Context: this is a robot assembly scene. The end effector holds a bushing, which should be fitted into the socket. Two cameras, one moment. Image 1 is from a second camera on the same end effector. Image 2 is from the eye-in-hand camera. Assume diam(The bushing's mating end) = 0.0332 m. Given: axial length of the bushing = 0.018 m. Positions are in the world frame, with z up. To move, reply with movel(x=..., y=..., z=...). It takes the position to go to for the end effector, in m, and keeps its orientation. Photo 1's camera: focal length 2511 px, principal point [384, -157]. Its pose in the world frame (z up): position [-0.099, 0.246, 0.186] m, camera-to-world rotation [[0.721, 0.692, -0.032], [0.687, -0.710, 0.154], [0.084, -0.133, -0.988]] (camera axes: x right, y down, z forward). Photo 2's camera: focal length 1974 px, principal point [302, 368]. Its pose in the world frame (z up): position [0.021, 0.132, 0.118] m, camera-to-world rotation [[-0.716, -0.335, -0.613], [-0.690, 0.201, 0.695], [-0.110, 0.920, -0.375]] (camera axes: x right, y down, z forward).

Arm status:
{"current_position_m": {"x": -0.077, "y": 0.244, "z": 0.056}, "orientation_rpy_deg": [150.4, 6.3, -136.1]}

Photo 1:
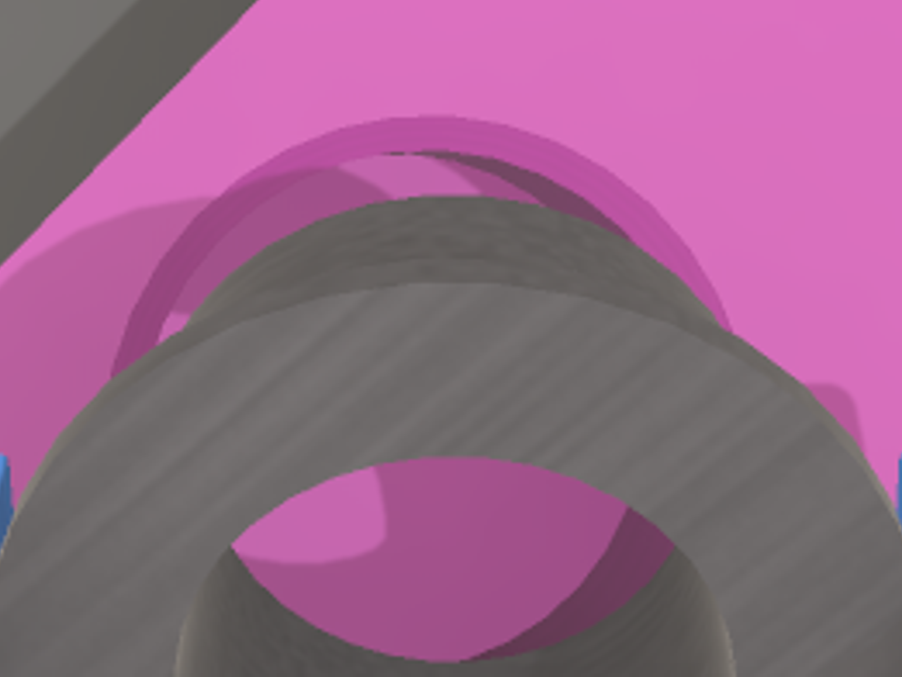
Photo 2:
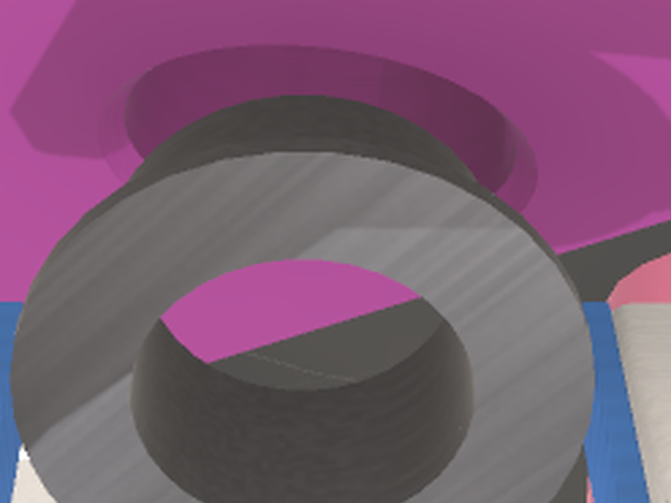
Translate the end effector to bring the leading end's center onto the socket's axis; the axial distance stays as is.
movel(x=-0.077, y=0.244, z=0.056)

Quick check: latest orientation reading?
[150.4, 6.3, -136.1]
